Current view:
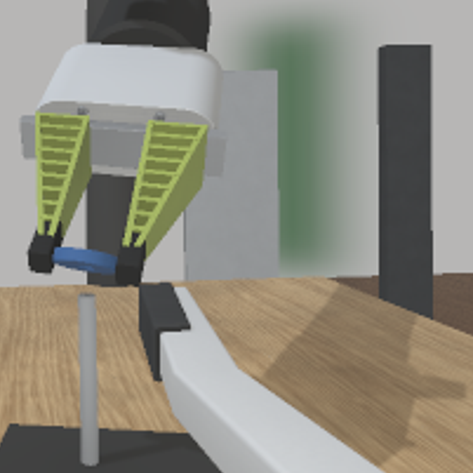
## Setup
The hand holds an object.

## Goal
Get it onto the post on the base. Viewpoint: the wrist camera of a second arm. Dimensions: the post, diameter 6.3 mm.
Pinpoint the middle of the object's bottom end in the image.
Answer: (84, 267)
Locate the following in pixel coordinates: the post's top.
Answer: (86, 294)
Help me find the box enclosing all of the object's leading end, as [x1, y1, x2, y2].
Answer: [52, 260, 116, 274]
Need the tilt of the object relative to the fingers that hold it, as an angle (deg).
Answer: 37
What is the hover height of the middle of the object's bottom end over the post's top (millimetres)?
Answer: 10.2
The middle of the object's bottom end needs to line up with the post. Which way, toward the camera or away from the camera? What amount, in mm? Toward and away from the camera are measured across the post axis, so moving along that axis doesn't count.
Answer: Can't tell exactly from this view: probably between 4.0 mm toward and 12.0 mm away. I'd look again from closer, or from another side.
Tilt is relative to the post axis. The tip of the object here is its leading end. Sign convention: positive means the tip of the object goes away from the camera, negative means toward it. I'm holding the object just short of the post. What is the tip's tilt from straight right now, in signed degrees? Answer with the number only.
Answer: -19
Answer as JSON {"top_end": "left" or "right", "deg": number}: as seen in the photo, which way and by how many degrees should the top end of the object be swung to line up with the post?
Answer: {"top_end": "left", "deg": 10}
